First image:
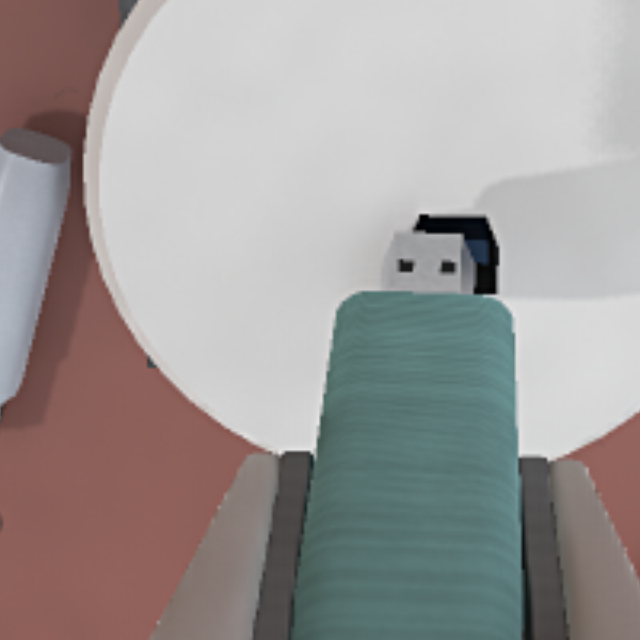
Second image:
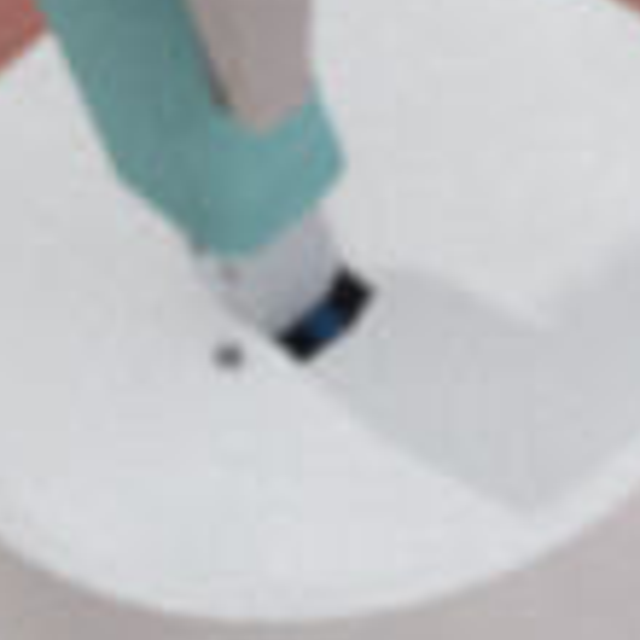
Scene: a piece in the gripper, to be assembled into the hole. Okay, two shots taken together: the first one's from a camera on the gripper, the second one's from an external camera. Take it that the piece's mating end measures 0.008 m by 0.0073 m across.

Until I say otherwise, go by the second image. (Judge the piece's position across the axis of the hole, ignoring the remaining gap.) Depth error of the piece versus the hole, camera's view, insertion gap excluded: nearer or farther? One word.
farther

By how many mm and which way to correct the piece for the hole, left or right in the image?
1.5 mm right

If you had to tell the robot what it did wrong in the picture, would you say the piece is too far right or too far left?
I'd say it's too far left.

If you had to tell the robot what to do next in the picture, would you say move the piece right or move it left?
I'd say move it right.

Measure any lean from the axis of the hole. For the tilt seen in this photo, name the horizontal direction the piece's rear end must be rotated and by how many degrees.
Right, 6°

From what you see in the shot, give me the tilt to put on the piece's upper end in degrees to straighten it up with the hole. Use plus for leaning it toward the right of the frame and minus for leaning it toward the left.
6°

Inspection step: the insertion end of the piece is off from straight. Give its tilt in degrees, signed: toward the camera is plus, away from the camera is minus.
-2°
